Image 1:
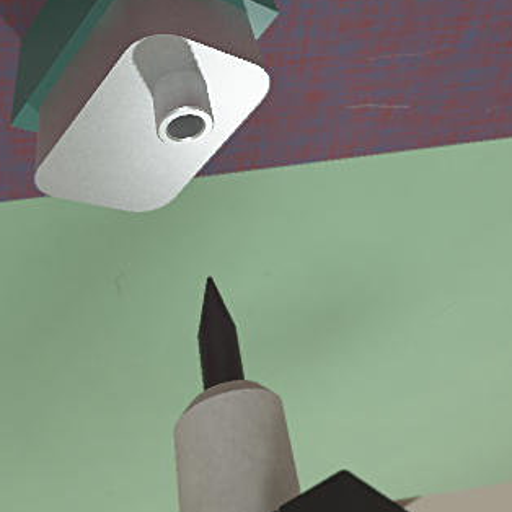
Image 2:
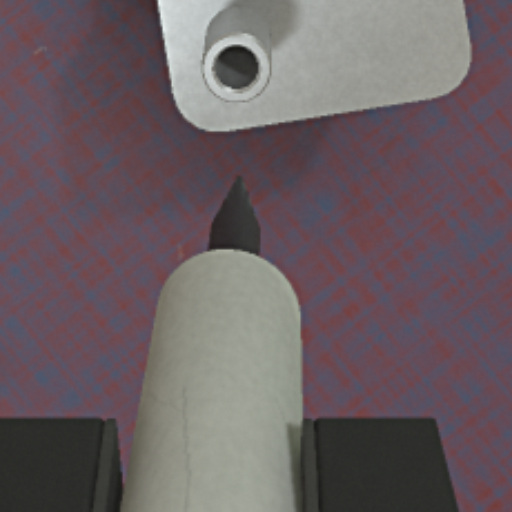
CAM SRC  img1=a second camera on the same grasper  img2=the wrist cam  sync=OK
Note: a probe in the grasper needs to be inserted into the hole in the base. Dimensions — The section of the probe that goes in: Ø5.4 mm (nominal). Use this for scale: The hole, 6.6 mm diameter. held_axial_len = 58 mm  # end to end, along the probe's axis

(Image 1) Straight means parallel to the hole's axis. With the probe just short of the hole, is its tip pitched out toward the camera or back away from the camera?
Back away from the camera
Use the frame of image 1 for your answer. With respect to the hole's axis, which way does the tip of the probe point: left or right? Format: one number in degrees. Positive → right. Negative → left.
1
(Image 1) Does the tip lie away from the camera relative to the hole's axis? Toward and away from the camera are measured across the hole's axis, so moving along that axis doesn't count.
yes
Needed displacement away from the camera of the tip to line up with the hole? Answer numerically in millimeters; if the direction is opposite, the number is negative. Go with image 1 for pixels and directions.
-2
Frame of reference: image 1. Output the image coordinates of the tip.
(209, 278)
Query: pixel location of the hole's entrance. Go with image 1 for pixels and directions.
(185, 128)
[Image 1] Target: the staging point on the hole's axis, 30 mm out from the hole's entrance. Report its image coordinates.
(212, 288)
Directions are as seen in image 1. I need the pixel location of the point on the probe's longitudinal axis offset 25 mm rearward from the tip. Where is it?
(237, 479)
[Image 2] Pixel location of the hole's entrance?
(236, 68)
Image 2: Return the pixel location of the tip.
(239, 179)
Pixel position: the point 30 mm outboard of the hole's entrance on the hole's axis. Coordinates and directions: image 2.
(228, 200)
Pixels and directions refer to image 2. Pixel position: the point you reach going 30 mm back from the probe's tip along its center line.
(218, 438)
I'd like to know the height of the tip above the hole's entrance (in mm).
28 mm
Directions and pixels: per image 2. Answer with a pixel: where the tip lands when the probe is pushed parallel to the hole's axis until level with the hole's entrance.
(244, 62)
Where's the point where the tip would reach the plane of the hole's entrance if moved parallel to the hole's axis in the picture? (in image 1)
(185, 134)
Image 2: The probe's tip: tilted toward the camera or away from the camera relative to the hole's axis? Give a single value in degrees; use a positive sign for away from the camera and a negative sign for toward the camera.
-4
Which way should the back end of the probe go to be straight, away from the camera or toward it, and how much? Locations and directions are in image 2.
Toward the camera, 4 degrees.
